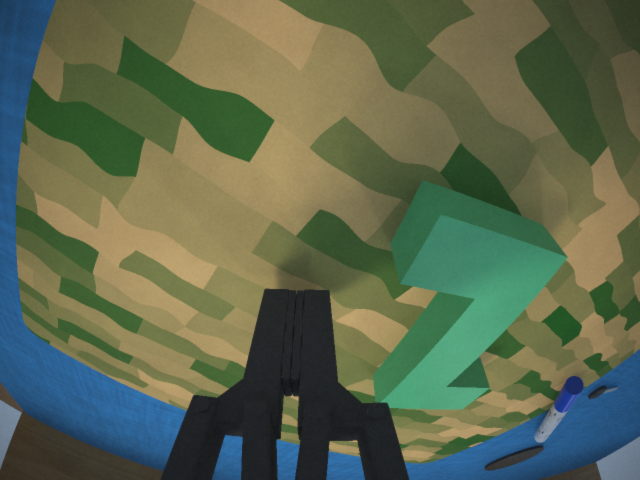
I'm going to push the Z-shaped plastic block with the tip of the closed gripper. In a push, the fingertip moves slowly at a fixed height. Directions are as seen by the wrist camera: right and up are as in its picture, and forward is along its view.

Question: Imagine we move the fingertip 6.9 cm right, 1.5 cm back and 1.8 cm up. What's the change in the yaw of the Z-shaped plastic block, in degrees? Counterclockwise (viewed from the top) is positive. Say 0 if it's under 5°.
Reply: -25

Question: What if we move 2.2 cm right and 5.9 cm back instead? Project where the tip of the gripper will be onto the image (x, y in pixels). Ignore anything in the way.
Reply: [392, 356]
